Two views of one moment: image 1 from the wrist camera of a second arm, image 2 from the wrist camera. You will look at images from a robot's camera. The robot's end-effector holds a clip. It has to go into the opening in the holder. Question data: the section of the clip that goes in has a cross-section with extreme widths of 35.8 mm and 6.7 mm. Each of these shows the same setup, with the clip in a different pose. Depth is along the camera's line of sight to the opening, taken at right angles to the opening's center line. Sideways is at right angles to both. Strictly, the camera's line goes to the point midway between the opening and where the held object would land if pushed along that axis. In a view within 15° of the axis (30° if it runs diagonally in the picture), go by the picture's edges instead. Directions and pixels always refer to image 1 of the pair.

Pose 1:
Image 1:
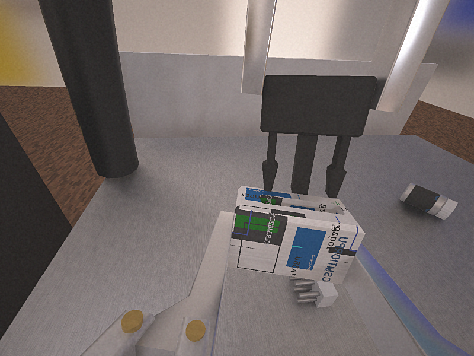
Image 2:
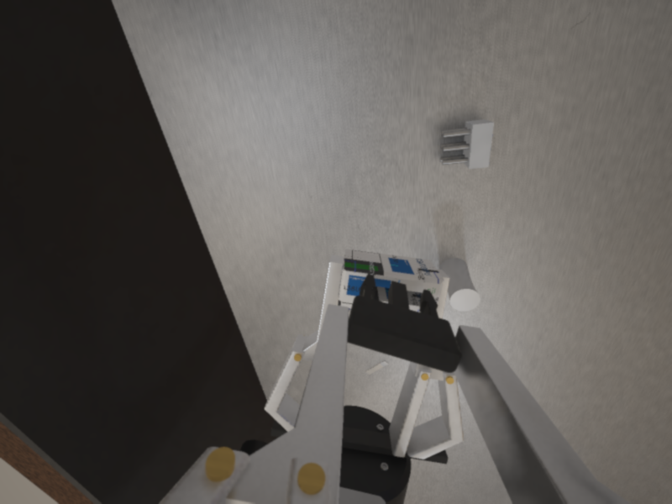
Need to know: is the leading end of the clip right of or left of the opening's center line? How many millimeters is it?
2.6 mm left
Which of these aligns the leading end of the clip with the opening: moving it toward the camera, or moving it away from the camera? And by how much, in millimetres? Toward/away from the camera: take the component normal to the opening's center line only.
5.7 mm toward
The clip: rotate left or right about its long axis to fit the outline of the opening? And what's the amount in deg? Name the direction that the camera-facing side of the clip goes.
6° right
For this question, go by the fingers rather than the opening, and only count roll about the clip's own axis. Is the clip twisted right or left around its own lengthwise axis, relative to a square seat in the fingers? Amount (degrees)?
5° left
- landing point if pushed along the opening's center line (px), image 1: (296, 197)
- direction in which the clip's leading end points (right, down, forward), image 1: [-0.02, 0.92, 0.40]

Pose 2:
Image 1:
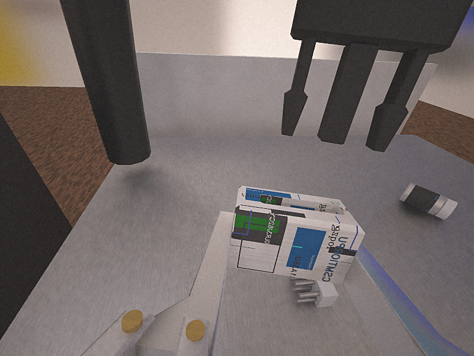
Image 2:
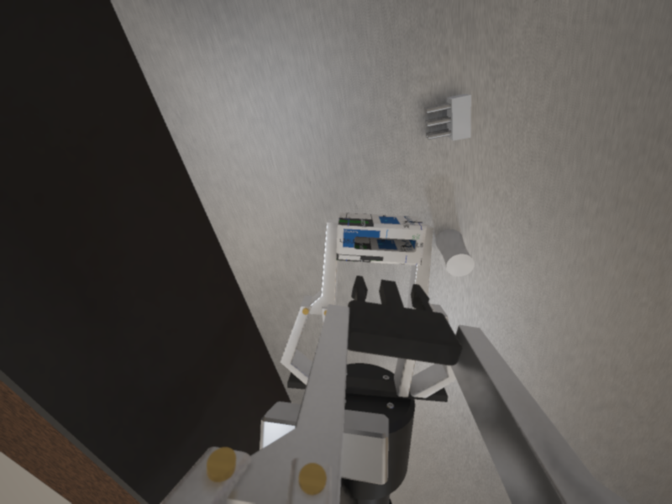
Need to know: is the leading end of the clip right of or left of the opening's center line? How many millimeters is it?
3.3 mm right
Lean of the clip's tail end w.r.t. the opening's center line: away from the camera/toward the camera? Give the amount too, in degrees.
0°
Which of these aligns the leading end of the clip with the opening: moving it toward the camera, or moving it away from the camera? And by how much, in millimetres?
11.5 mm away
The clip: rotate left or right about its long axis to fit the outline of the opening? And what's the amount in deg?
6° right
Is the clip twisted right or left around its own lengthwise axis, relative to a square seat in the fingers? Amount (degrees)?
0°
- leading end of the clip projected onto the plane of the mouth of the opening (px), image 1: (304, 219)
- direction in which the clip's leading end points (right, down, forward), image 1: [-0.13, 0.90, 0.41]

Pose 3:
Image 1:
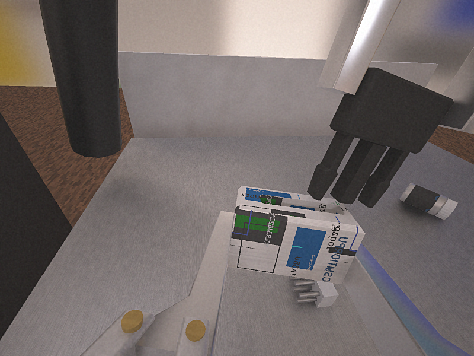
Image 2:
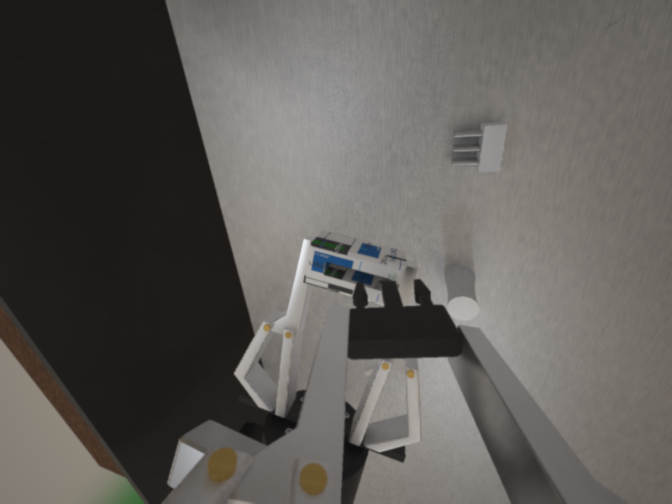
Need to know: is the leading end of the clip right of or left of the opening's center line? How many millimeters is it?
14.8 mm right
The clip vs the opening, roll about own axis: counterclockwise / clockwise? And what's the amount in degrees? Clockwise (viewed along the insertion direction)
16° counterclockwise
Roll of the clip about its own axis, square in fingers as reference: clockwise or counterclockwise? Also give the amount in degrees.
13° counterclockwise
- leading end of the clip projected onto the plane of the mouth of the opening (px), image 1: (337, 207)
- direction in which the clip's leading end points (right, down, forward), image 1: [-0.27, 0.87, 0.40]

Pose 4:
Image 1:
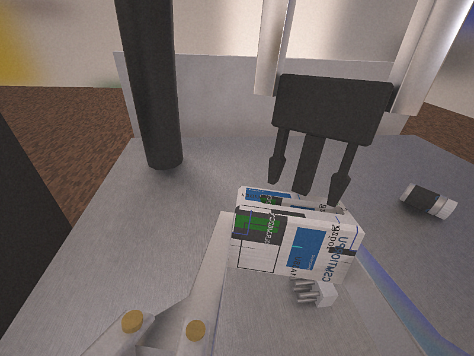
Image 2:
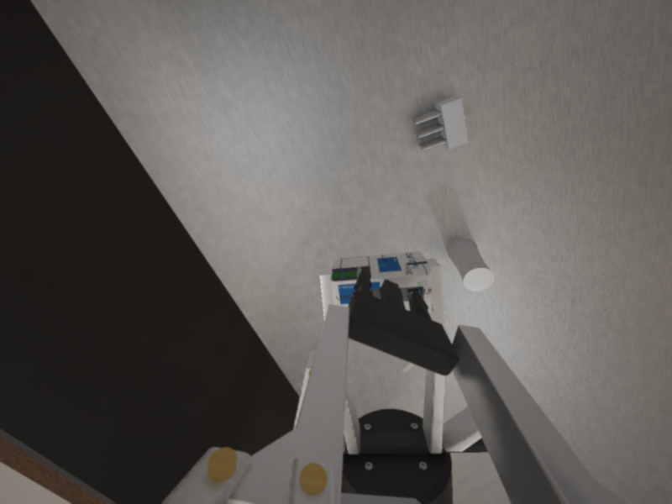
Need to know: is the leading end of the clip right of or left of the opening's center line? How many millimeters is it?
1.7 mm left
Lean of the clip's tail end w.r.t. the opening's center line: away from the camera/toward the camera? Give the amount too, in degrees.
0°
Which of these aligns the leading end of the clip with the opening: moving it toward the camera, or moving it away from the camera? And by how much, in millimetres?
6.4 mm toward
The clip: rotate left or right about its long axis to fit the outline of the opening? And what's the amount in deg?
29° right
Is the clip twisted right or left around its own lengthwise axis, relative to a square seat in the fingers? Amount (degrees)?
15° left
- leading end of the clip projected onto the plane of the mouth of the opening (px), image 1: (299, 197)
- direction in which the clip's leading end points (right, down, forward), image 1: [-0.11, 0.91, 0.40]
